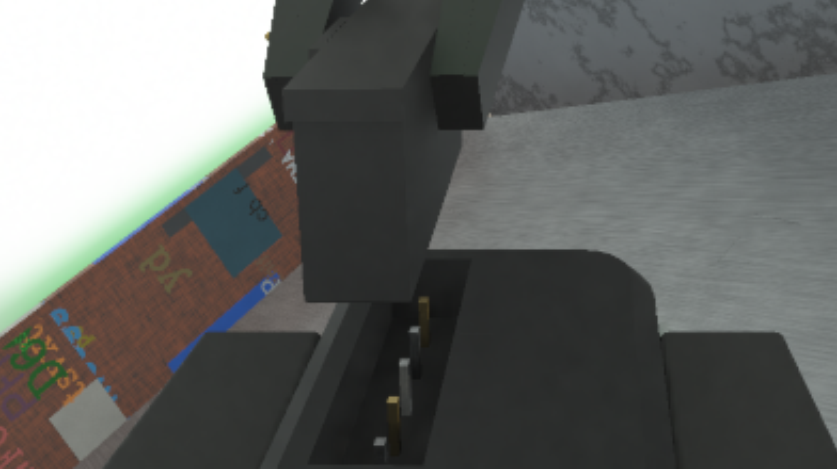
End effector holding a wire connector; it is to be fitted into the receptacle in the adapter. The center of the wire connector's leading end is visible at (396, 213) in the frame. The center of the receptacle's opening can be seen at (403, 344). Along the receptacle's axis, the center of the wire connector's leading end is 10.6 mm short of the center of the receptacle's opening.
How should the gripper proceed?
It's lined up and straight, so push it straight in.
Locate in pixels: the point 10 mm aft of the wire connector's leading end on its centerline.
(390, 85)
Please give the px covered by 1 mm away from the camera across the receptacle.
7.9
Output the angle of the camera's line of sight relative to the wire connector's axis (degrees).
63.6°
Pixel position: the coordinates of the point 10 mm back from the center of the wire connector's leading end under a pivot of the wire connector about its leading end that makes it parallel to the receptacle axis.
(390, 85)
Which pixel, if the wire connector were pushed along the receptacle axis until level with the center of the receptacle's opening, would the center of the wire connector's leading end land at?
(403, 344)
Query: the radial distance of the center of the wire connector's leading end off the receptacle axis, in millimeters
0.0 mm
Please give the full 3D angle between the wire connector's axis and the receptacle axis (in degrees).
0.0°
